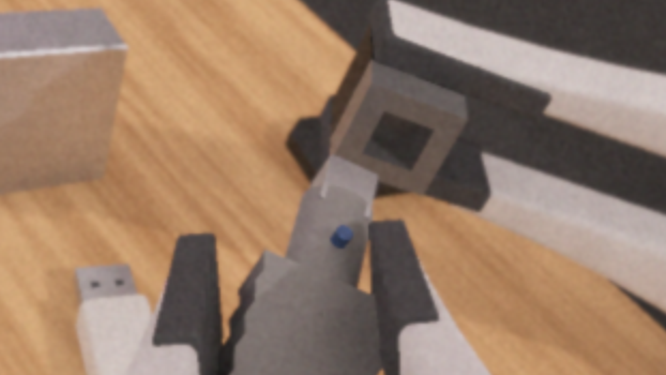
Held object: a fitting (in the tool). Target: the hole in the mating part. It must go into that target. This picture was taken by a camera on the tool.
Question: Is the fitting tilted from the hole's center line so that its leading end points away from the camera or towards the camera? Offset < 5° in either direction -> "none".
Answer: towards
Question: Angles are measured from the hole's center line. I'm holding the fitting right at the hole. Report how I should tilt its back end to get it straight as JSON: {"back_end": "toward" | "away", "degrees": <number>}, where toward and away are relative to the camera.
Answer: {"back_end": "toward", "degrees": 9}
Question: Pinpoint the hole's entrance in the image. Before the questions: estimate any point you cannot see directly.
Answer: (398, 141)
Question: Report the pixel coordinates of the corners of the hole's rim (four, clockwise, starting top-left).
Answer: (384, 110), (435, 129), (411, 171), (361, 153)
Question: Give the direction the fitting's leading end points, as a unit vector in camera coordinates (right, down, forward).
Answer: [0.10, -0.68, 0.73]
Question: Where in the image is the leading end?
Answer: (344, 178)
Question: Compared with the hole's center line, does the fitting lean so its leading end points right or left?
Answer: right
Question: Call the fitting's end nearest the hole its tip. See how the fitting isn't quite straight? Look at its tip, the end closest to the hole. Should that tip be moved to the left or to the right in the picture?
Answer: Left
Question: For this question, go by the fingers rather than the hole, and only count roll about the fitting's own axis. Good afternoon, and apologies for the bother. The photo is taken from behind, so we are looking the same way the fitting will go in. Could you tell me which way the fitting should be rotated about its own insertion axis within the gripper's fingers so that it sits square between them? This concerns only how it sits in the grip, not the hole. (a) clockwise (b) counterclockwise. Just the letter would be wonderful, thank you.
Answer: b
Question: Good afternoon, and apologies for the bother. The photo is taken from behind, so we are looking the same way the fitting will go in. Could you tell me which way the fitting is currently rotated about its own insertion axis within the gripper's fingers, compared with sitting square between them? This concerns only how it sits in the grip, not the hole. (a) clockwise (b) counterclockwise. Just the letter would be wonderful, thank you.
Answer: a
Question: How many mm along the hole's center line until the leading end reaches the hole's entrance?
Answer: 11.3 mm
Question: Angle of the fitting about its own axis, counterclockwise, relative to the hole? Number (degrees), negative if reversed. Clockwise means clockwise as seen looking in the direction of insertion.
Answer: -3
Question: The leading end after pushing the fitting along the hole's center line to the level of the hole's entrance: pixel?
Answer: (345, 142)
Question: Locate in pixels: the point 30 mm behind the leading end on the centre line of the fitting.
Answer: (310, 317)
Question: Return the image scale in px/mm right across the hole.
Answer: 5.4
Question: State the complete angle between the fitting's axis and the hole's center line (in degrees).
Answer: 13°
